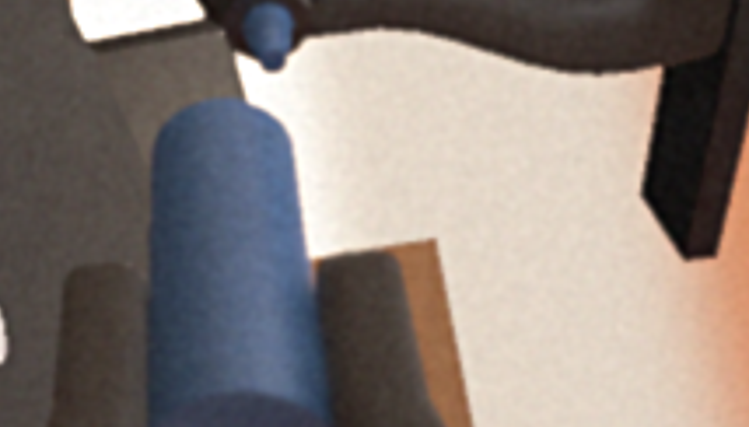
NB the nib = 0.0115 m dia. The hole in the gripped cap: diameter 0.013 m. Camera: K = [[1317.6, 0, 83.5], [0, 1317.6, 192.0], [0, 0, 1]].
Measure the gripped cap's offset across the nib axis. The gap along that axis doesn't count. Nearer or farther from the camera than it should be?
farther

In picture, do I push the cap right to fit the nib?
Yes

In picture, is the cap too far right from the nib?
No
